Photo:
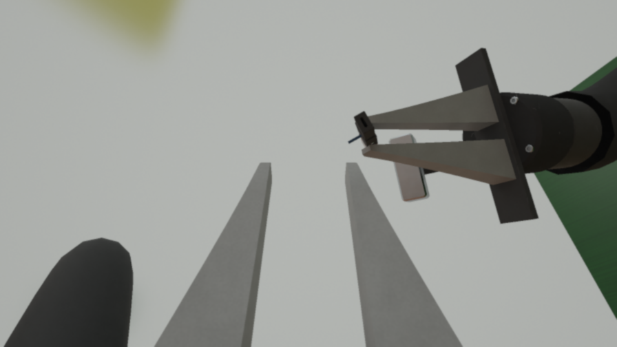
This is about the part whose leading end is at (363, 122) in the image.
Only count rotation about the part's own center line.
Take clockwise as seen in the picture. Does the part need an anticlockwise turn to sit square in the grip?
No
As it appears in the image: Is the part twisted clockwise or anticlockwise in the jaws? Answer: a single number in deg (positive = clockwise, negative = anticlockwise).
-17
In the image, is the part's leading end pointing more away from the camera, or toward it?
Toward
